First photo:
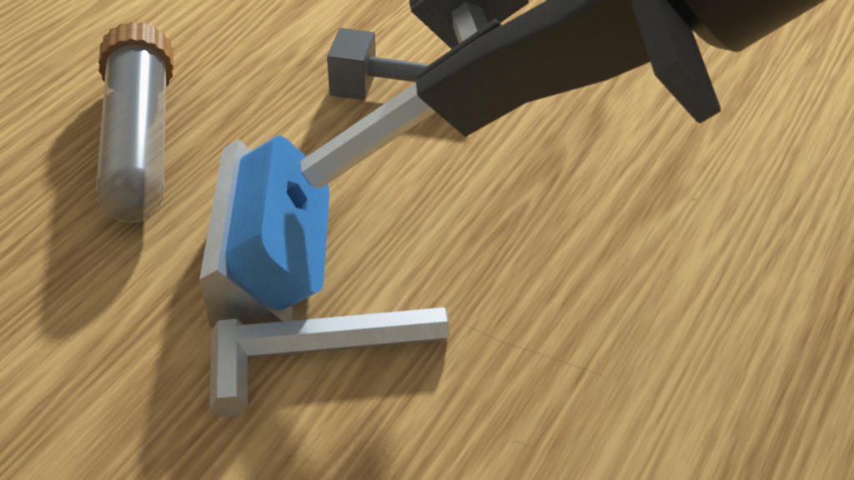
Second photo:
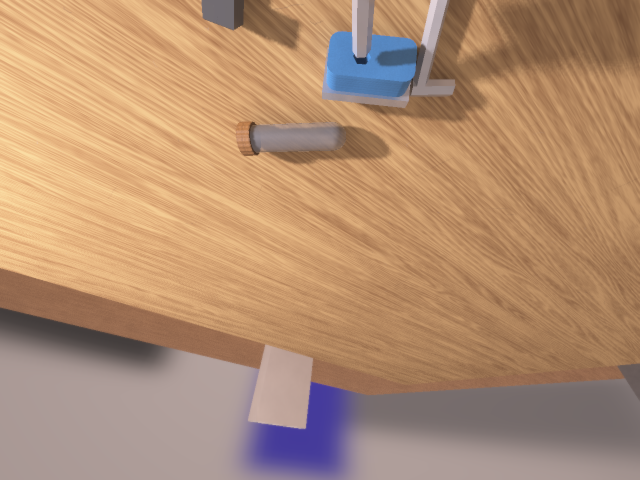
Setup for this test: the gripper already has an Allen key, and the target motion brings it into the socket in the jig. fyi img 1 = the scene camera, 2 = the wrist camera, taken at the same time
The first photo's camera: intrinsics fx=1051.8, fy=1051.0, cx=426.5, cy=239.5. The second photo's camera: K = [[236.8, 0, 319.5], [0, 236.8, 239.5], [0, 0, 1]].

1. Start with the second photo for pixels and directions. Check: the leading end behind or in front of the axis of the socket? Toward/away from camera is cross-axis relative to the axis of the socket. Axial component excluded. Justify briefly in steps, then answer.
The second photo: leading end at (361, 51), socket at (362, 56)
The first photo: leading end at (308, 176), socket at (297, 195)
Let g be the gap along the axis, d the offset away from the second photo's camera, and s the offset to the right in the second photo
s ≈ -0.8 mm
In the second photo it looks 2.3 mm out along the axis: 0.67 g + 0.74 d = 2.3
In the first photo it looks -3.3 mm across the axis (down is positive): 0.87 d + 0.49 s = -3.3
Solving: g = 7.1 mm, d = -3.3 mm
Answer: in front
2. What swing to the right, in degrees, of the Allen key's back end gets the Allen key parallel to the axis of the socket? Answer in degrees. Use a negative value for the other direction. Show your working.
Leading end at (361, 51)
20 mm back along its center line: (362, 12)
If it were straight, that would be at (369, 12)
The difference has a component of 6.3 px to the left
At about 2.23 px/mm, that's 6.3 / 2.23 = 2.8 mm
Its back end leans asin(2.8 / 20) = 8° that way, so its leading end points to the right
Answer: 8
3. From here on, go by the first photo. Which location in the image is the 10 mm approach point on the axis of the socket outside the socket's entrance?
(323, 180)
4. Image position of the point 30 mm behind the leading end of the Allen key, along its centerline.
(392, 119)
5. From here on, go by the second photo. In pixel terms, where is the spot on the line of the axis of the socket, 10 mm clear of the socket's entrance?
(365, 40)
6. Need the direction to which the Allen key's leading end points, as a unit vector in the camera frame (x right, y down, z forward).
[0.14, 0.09, 0.99]
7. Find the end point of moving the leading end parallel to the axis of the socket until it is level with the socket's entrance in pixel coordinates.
(359, 61)
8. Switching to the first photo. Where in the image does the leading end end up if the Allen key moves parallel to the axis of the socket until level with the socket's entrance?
(290, 186)
